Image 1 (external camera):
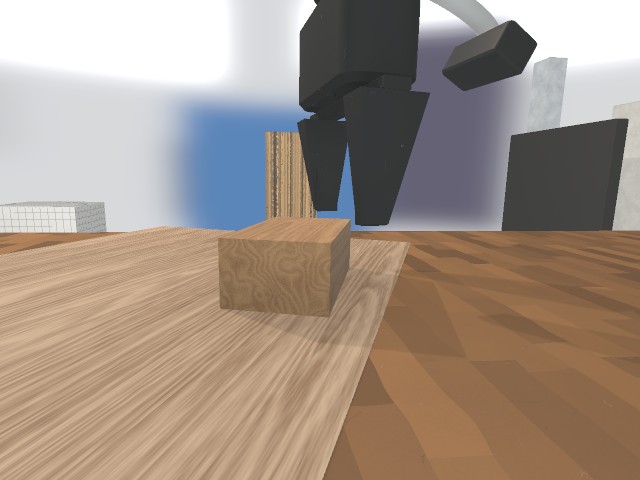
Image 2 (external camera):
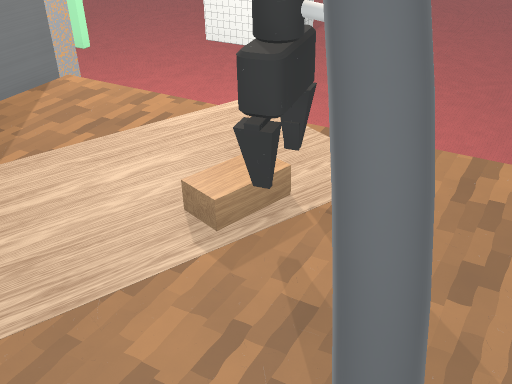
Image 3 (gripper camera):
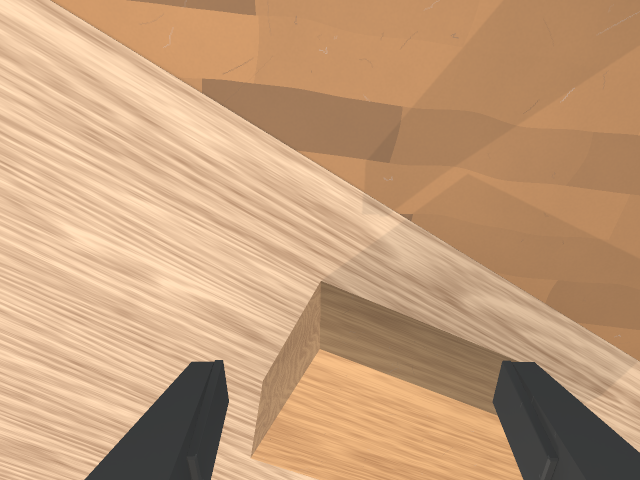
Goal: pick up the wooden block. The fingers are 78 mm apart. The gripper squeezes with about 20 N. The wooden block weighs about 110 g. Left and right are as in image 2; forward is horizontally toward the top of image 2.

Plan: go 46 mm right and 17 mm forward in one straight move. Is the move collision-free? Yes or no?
Yes
